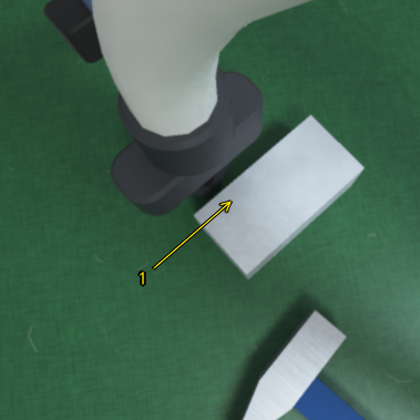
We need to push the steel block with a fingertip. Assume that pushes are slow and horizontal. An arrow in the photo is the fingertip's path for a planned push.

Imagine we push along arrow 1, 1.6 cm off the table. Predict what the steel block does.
It slides, and turns clockwise by about 15° (seen from above).
